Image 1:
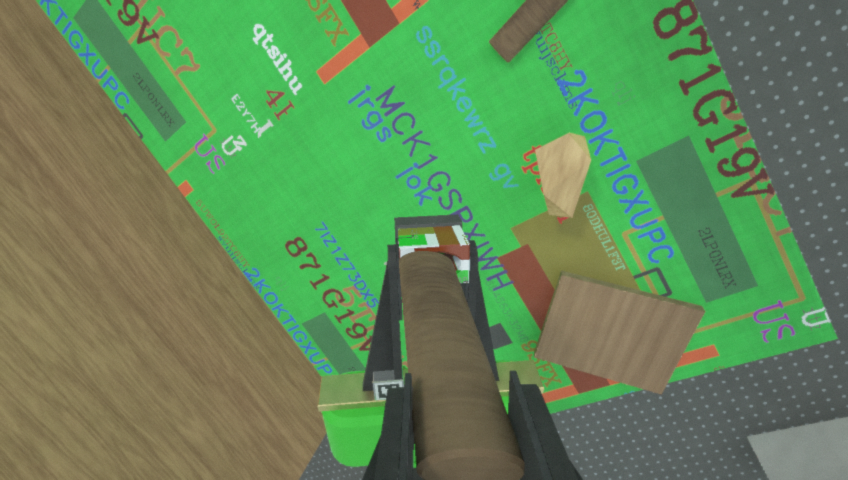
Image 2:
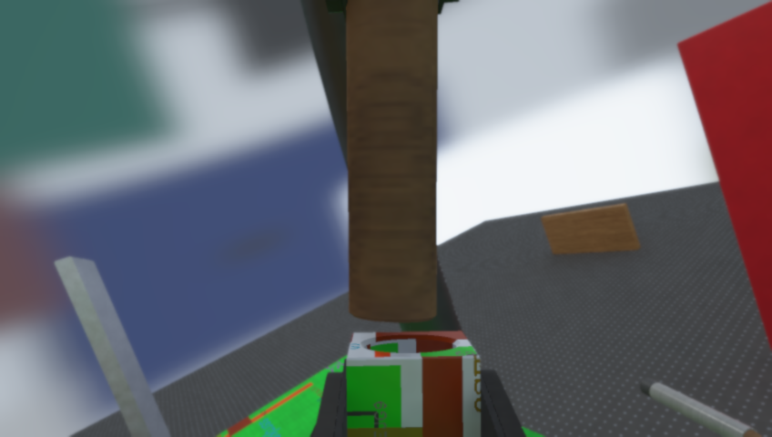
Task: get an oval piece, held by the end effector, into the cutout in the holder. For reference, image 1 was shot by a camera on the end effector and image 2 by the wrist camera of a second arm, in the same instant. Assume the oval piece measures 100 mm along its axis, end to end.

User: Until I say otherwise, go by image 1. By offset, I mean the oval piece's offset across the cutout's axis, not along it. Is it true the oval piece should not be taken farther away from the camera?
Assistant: No
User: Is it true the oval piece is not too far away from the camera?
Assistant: Yes
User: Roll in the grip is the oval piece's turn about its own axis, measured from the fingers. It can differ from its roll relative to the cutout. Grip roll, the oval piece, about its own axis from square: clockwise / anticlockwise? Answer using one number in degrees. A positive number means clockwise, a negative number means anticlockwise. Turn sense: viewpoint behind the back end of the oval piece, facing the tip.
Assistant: 10
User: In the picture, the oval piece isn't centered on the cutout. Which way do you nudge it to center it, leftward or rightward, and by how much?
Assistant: Rightward, 3.4 mm
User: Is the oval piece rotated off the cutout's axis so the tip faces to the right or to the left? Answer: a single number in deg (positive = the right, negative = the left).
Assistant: 0
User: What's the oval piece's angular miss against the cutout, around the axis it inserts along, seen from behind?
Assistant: 9 degrees clockwise
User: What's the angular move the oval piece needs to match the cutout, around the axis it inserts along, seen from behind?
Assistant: 9 degrees counterclockwise
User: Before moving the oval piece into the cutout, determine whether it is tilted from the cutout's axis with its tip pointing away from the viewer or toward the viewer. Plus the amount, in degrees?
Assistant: Toward, 3 deg
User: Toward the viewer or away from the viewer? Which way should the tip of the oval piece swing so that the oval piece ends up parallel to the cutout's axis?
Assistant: Away
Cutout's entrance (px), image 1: x=435, y=265
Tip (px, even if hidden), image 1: x=425, y=262
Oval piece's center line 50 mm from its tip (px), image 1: x=441, y=331
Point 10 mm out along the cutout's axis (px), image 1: x=437, y=275
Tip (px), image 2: x=392, y=316
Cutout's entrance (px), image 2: x=410, y=343
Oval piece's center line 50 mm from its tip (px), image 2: x=391, y=123
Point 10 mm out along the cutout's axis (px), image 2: x=409, y=303
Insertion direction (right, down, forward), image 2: [0.01, 1.00, 0.02]
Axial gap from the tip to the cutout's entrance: 5.6 mm
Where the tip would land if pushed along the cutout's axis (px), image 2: x=392, y=337
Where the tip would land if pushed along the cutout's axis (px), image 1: x=424, y=257
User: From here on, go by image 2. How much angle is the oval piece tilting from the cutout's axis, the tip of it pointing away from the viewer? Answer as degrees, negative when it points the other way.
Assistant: 2
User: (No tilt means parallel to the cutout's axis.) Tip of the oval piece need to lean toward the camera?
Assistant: Yes
